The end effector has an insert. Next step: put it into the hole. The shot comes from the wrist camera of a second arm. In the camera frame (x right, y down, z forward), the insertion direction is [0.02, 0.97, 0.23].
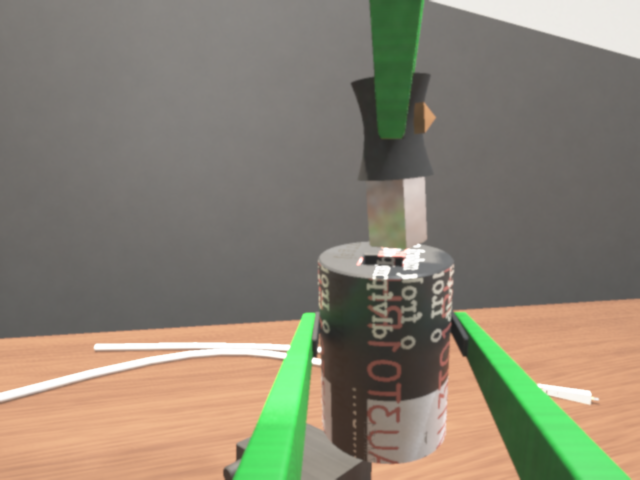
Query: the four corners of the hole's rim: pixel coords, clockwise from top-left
(364, 253), (404, 255), (402, 266), (358, 264)

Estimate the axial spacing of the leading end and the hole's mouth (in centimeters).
0.80 cm

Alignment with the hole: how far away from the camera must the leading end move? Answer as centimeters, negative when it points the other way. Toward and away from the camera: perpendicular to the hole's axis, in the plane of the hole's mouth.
1.00

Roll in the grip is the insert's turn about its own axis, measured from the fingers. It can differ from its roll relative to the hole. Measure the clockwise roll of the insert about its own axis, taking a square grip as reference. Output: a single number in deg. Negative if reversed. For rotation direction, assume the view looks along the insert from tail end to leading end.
29

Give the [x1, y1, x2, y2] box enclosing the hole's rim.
[358, 253, 404, 266]

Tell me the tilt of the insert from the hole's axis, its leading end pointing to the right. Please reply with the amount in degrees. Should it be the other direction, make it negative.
4

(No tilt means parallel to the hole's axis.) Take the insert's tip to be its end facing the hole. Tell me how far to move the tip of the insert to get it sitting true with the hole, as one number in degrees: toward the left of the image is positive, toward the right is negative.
4°

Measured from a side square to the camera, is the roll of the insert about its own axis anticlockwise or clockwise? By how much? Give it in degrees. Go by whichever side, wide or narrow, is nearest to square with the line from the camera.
clockwise, 31 degrees

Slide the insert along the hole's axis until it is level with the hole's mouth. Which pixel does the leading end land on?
(398, 268)

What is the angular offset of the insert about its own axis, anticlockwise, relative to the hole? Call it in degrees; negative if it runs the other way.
-26

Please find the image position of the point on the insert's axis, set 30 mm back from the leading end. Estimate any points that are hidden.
(393, 146)

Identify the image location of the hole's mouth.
(382, 259)

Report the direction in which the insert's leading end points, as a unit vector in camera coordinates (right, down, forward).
[0.08, 0.97, 0.21]

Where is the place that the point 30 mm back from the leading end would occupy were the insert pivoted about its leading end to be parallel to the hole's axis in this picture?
(400, 145)

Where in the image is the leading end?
(398, 243)
